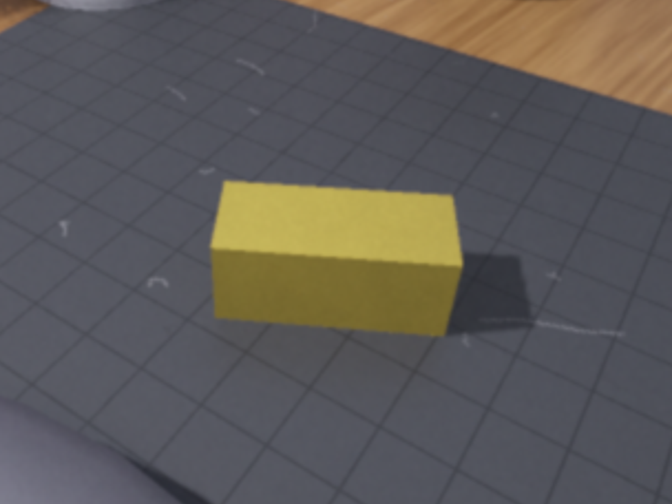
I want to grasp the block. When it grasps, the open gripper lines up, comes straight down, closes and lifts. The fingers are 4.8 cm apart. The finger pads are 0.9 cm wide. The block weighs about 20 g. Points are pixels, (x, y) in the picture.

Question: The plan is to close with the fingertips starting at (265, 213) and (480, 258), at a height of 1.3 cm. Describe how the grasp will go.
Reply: A finger hits the block on the way in.
